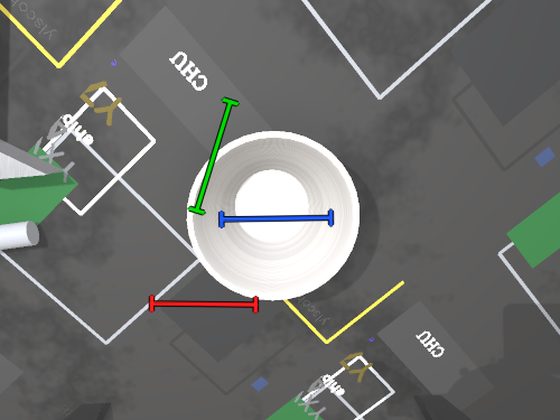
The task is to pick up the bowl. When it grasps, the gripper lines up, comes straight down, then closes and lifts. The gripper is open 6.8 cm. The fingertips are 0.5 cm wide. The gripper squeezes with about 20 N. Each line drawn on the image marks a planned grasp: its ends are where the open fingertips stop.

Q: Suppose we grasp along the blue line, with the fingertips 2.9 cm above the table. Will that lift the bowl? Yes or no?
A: No
